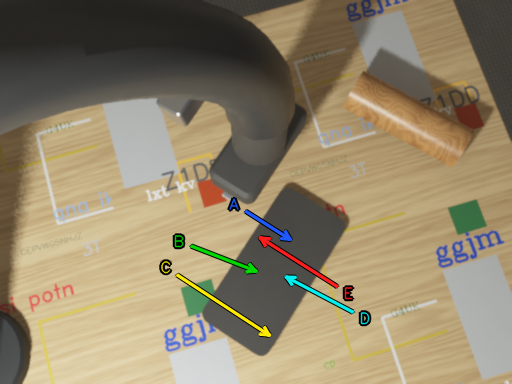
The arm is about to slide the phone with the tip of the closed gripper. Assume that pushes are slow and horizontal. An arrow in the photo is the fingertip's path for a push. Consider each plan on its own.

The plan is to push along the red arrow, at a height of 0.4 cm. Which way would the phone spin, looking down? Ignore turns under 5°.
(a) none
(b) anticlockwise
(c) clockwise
b

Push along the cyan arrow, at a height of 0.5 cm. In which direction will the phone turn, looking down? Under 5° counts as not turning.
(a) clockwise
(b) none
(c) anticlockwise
b
